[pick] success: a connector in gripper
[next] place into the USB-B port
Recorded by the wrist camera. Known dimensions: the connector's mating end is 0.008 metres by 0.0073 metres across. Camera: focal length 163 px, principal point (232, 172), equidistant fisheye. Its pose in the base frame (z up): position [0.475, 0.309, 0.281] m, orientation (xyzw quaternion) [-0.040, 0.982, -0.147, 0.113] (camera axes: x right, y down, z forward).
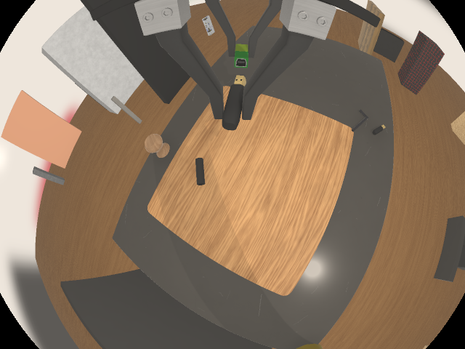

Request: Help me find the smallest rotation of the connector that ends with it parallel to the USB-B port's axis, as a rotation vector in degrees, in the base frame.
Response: [4, 0, 9]
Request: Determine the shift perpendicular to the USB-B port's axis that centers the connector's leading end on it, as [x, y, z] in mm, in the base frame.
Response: [0.5, 0.1, -2.0]
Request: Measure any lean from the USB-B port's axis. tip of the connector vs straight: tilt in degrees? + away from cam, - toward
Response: -6°
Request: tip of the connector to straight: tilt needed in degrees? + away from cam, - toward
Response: +6°
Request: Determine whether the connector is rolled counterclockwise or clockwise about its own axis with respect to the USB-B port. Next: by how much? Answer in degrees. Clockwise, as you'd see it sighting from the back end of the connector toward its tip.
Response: Hard to tell from this view: probably between 9° clockwise and 25° counterclockwise. A closer look or another angle would help.
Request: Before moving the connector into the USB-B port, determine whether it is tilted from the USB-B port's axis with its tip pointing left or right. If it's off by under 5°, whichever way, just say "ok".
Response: Right
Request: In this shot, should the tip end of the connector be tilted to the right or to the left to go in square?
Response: It should be tilted to the left.
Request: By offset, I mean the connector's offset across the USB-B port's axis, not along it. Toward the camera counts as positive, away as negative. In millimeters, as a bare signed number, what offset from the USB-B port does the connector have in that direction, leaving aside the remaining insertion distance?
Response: 2.1
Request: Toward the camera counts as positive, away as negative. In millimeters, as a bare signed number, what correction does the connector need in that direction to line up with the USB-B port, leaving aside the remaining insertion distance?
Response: -2.1
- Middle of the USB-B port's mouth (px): (241, 62)
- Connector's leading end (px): (240, 78)
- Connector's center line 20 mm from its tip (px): (236, 96)
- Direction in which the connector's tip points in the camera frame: [0.19, -0.95, 0.24]
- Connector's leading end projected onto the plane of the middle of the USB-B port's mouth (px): (241, 60)
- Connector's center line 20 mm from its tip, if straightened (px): (240, 95)
